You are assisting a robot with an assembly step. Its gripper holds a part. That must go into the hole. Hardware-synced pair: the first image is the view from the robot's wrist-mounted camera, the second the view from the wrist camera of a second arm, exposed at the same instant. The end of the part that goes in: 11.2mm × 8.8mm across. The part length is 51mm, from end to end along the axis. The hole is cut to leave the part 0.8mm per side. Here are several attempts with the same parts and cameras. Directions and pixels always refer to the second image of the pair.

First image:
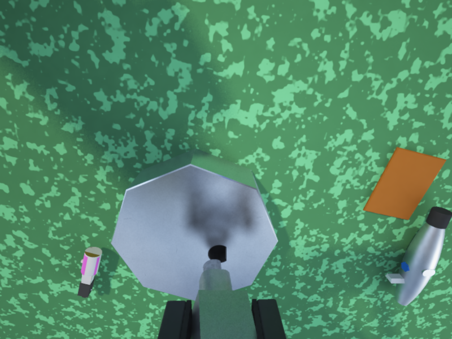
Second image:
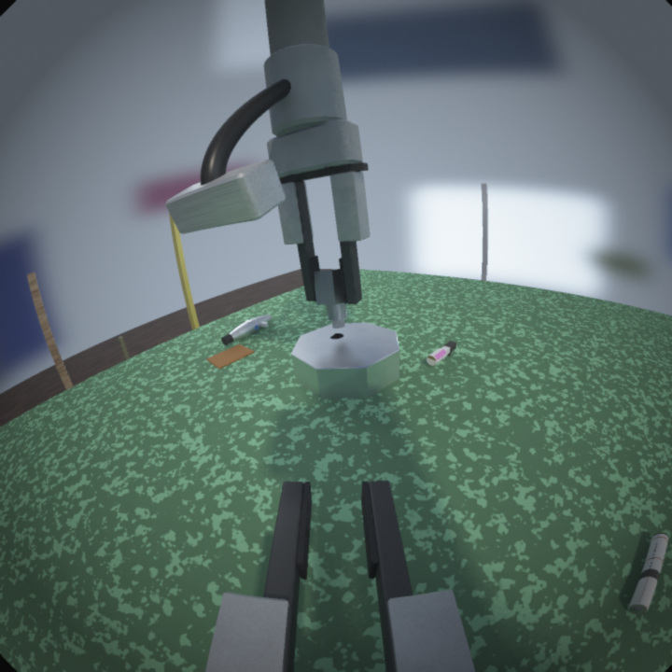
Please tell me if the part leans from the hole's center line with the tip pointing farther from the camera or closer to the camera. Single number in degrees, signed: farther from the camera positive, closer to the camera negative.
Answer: -12

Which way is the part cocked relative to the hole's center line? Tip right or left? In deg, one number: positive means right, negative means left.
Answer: 1
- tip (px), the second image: (338, 327)

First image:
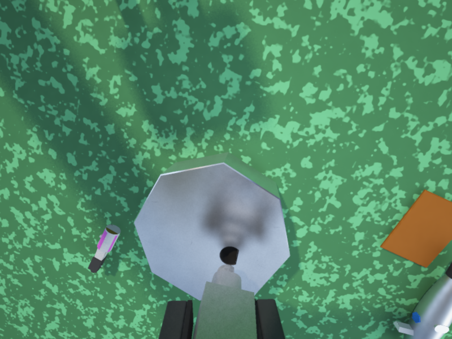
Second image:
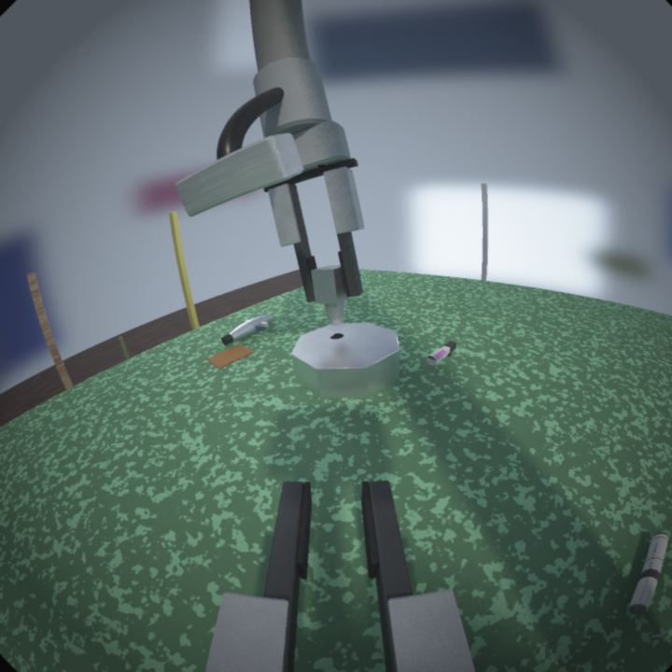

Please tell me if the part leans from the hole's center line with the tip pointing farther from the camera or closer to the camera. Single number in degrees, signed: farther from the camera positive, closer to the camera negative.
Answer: -4

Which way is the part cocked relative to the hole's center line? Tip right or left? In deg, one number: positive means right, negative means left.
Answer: 1
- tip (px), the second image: (337, 323)
